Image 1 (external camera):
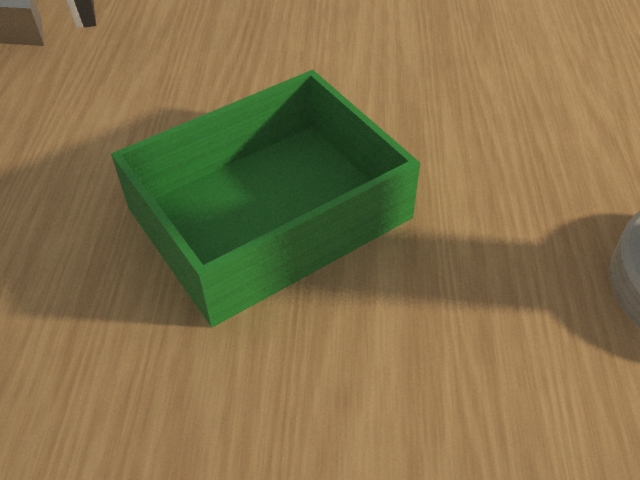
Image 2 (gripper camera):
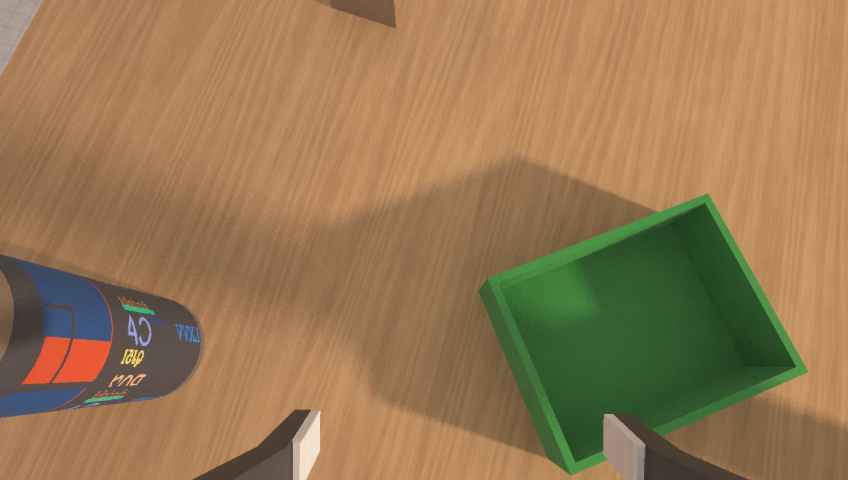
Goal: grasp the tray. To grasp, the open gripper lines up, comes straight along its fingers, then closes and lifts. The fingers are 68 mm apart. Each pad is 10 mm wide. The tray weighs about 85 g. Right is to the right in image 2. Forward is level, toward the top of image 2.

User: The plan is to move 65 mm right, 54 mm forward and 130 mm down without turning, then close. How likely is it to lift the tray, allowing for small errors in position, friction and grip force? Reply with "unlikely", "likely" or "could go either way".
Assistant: unlikely

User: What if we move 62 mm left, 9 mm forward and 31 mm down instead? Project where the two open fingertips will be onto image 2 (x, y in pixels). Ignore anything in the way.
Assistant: [140, 386] and [362, 389]

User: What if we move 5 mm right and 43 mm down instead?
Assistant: [362, 413] and [570, 416]

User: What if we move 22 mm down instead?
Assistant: [336, 420] and [574, 423]
